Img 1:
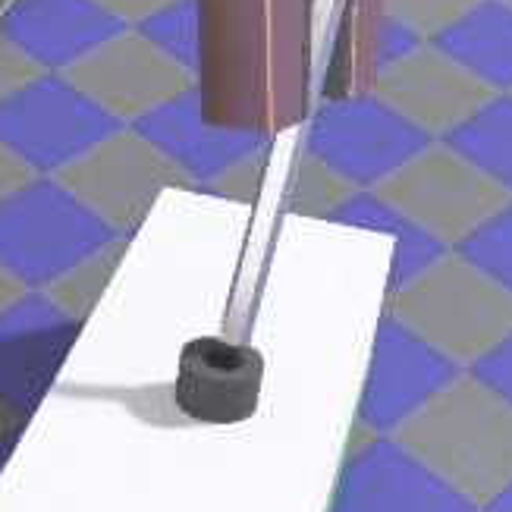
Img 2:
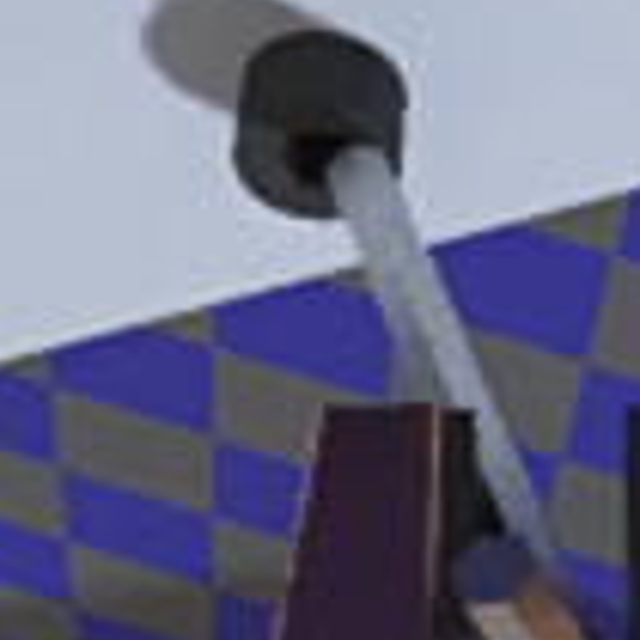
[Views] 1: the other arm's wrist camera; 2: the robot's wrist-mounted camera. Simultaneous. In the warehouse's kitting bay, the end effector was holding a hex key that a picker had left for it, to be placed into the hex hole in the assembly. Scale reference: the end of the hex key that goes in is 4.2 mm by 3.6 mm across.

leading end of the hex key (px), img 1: (232, 343)
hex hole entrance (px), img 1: (222, 358)
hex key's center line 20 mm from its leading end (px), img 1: (276, 181)
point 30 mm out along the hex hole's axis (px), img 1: (258, 125)
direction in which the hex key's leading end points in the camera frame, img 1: [-0.25, 0.92, 0.30]
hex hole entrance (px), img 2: (317, 162)
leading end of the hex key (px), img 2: (356, 167)
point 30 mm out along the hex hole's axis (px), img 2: (276, 568)
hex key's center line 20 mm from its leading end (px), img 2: (456, 397)
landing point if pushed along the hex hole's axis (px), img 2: (357, 158)
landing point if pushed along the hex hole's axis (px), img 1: (231, 349)
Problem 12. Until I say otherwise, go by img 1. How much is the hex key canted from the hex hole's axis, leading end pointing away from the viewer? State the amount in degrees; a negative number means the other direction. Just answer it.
-19.3
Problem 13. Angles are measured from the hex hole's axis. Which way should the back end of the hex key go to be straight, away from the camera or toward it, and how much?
Toward the camera, 19.3 degrees.
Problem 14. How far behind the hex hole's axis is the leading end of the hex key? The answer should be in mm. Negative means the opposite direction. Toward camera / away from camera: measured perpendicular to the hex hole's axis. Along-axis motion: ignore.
2.3
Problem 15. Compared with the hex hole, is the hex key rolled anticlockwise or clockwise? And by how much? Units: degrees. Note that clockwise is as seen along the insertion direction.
3.2° clockwise
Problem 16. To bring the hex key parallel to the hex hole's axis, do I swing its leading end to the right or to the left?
right
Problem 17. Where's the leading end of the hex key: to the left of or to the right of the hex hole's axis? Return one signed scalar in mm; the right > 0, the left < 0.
0.9
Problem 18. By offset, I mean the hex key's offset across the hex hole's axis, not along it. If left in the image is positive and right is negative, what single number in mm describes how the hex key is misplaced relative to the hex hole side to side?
-0.9 mm
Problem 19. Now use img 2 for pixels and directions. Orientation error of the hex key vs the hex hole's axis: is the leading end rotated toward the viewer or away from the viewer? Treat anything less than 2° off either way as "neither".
away
